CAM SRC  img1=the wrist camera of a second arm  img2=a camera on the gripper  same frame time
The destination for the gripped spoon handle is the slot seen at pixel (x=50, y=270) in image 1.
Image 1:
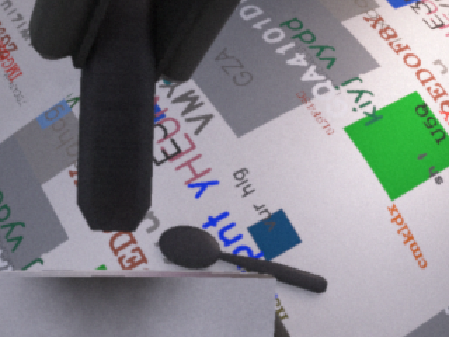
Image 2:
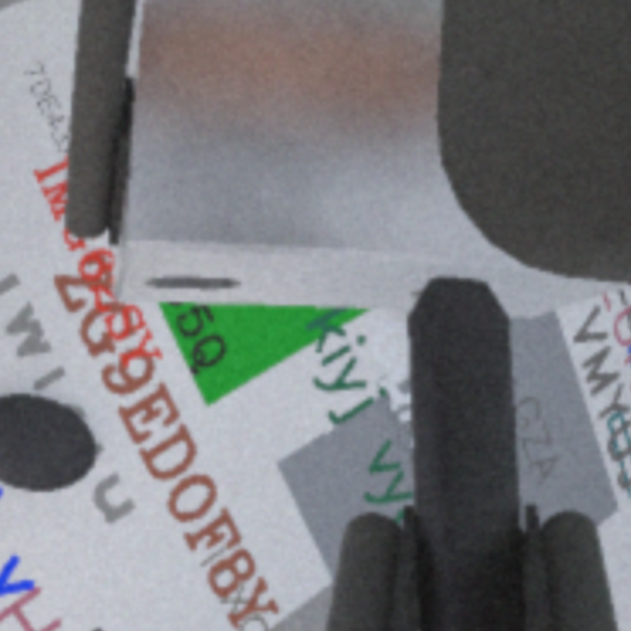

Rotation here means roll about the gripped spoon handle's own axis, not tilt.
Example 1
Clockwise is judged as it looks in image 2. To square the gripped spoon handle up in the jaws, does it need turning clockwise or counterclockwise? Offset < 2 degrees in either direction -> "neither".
Counterclockwise

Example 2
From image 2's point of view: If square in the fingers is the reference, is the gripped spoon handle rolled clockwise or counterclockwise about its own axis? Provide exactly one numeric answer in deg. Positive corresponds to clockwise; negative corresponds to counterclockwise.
23.2
